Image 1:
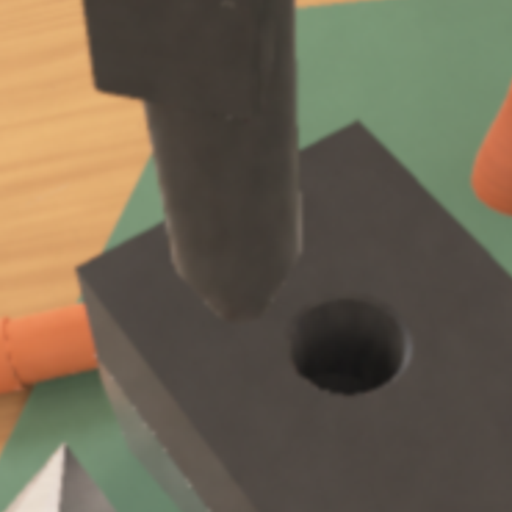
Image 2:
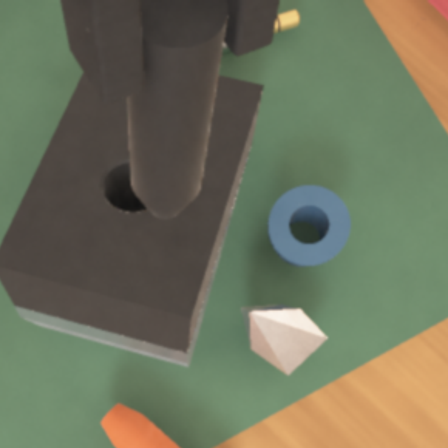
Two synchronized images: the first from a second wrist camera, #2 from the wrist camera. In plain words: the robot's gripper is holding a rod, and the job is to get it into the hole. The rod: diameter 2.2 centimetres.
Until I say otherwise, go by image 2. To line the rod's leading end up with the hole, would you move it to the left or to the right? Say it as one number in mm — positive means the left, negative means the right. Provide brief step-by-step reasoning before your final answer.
Tip at [165, 204], hole at [133, 184]
Gap along the axis ≈ 10.7 mm
Pushed straight in, it lands at [165, 224]
Its miss has a component of 29.9 px to the right
Scale that way ≈ 2.79 px/mm
Offset = 29.9 / 2.79 = 10.7 mm
So: 10.7
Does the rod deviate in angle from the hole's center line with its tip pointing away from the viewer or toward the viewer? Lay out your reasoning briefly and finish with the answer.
If it were straight, the rod would be seen about 38° from end-on
It's seen about 35° from end-on
Its tail end leans 38 - 35 = 3° toward the viewer, so its tip points away from the viewer
So: away
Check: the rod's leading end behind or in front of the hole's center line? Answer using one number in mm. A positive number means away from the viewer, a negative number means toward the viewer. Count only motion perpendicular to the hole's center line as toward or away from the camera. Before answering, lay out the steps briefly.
Image 2: tip at [165, 204], hole at [133, 184]
Image 1: tip at [241, 298], hole at [348, 342]
Let g be the gap along the axis, d the offset away from image 2's camera, and s the offset to the right in image 2
s ≈ 10.7 mm
In image 2 it looks -6.8 mm out along the axis: 0.65 g + 0.76 d - 0.03 s = -6.8
In image 1 it looks 5.2 mm out along the axis: 0.6 g - 0.37 d - 0.71 s = 5.2
Solving: g = 10.5 mm, d = -17.5 mm
So: -17.5
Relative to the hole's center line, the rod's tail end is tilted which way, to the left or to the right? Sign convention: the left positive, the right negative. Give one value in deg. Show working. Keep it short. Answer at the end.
Tip at [165, 204]
50 mm back along its center line: [171, 81]
If it were straight, that would be at [165, 70]
The difference has a component of 5.5 px to the right
At about 4.12 px/mm, that's 5.5 / 4.12 = 1.3 mm
Its tail end leans asin(1.3 / 50) = 1° that way, so its tip points to the left
So: -1
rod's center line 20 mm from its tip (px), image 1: [232, 217]
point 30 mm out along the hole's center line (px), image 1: [366, 230]
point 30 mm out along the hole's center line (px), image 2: [128, 118]
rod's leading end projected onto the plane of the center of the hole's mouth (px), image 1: [242, 334]
